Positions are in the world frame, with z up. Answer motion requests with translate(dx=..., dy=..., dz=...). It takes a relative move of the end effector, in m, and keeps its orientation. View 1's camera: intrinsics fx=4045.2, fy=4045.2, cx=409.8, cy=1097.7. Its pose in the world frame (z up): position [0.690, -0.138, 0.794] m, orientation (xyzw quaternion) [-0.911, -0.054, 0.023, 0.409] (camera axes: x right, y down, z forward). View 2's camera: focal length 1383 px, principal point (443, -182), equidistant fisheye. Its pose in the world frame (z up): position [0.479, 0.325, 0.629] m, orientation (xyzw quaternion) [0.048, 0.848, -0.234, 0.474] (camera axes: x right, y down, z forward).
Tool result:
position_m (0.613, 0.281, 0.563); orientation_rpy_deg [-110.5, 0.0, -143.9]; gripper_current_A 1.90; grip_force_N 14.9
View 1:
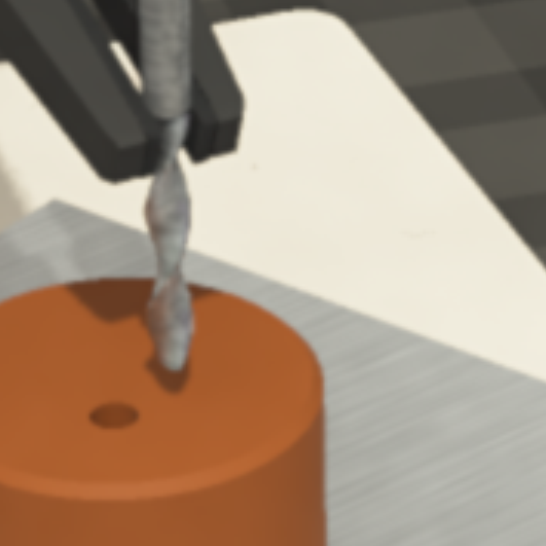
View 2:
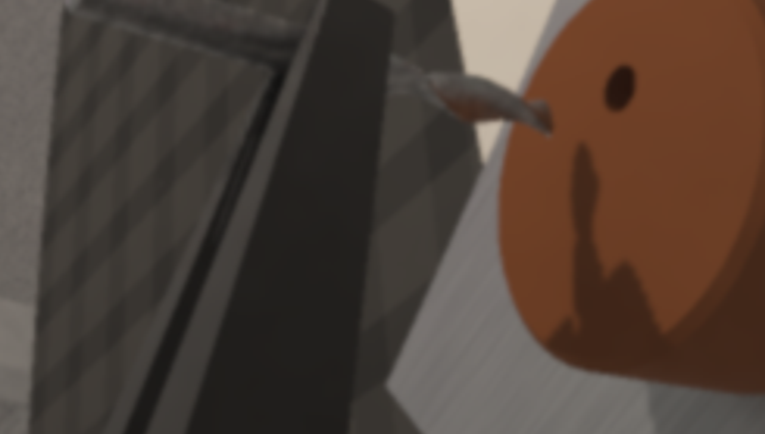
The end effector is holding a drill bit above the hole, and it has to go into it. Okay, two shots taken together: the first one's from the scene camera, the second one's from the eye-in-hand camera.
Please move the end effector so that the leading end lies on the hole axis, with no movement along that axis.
translate(dx=-0.006, dy=-0.004, dz=0.000)
